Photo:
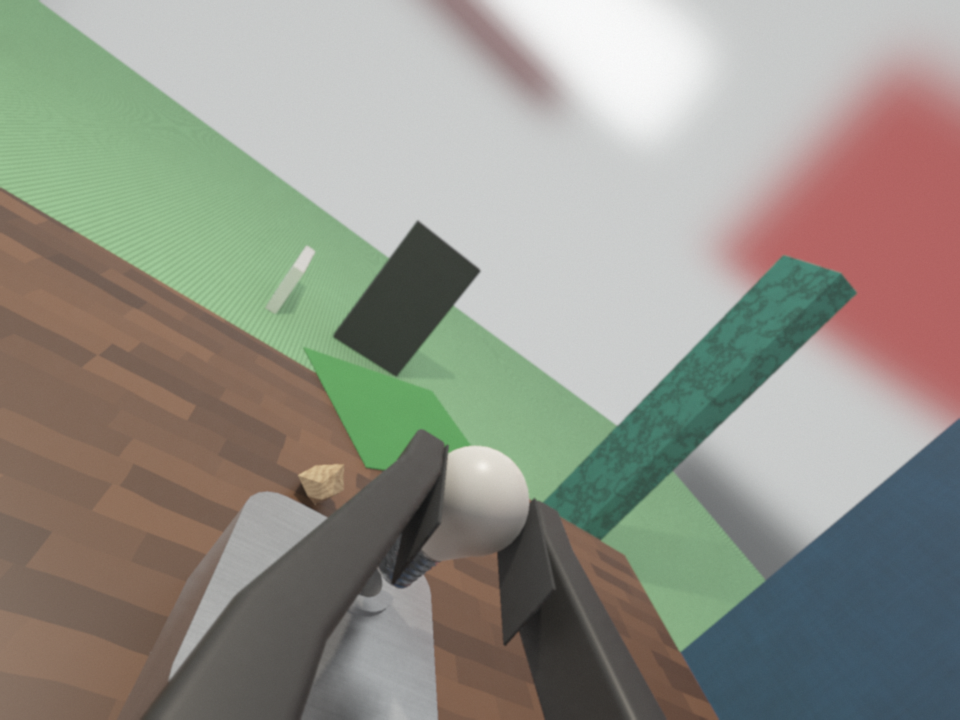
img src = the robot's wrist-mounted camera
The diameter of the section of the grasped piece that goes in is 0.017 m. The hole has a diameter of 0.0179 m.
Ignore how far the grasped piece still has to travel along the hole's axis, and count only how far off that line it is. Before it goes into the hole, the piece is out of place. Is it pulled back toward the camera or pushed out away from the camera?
Pulled back
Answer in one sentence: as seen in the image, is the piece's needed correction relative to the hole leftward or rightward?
Its needed correction is leftward.
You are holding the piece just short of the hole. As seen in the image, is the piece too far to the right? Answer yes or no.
Yes
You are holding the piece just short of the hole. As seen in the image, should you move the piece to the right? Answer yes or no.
No
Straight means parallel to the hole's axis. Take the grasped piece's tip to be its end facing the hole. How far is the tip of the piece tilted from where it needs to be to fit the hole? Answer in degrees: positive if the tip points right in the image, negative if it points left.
-8°
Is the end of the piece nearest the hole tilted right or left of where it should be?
left
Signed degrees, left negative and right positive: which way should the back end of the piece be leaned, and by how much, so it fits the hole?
-8°
